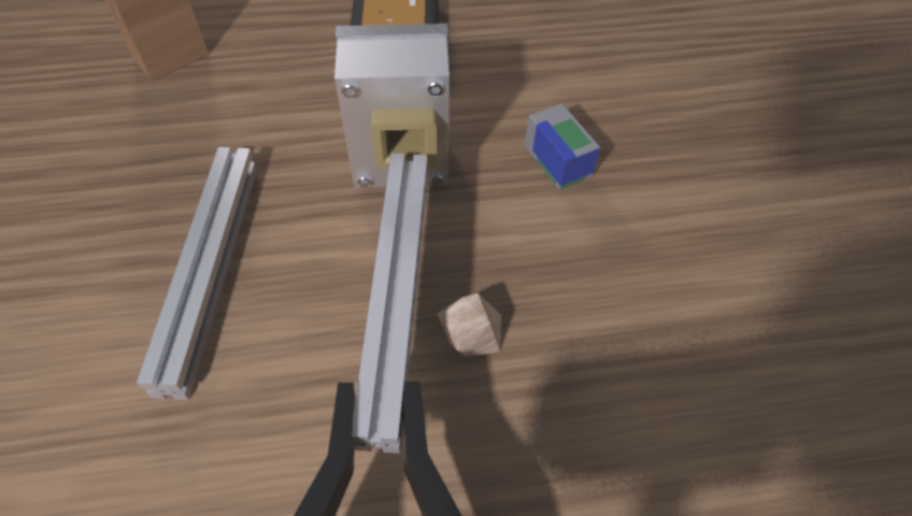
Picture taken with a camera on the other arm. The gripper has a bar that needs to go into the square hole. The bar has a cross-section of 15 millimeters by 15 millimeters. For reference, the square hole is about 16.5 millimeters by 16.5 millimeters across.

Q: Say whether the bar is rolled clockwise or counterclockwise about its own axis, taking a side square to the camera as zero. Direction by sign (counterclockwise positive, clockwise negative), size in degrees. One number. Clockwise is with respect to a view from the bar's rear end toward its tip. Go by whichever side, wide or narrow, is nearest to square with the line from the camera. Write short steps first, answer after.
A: Across its tip, its midline runs from (392, 165) to (427, 167)
Square to the camera, that would run from (392, 163) to (427, 168)
So it's rolled about 7° counterclockwise
Answer: 7
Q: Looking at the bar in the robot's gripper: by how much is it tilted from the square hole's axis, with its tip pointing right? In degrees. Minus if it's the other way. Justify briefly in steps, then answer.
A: Tip at (409, 166)
50 mm back along its center line: (397, 264)
If it were straight, that would be at (411, 264)
The difference has a component of 13.7 px left
At about 2.6 px/mm, that's 13.7 / 2.6 = 5.3 mm
Its rear end leans asin(5.3 / 50) = 6° that way, so its tip points right
Answer: 6
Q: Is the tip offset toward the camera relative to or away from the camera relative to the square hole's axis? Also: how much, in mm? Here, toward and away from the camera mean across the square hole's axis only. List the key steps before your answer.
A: Tip at (409, 166), square hole at (405, 146)
Gap along the axis ≈ 7.0 mm
Pushed straight in, it lands at (409, 154)
Its miss has a component of 7.6 px away from the camera
Scale that way ≈ 1.61 px/mm
Offset = 7.6 / 1.61 = 4.7 mm
Answer: Away, 4.7 mm
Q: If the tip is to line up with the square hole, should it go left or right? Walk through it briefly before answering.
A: Tip at (409, 166), square hole at (405, 146)
Gap along the axis ≈ 7.0 mm
Pushed straight in, it lands at (409, 154)
Its miss has a component of 4.3 px right
Scale that way ≈ 2.33 px/mm
Offset = 4.3 / 2.33 = 1.8 mm
Answer: Left
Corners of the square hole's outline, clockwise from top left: (384, 133), (424, 132), (425, 159), (387, 160)
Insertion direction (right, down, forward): [-0.05, -0.83, 0.55]
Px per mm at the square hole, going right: 2.3
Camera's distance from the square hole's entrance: 28.6 cm
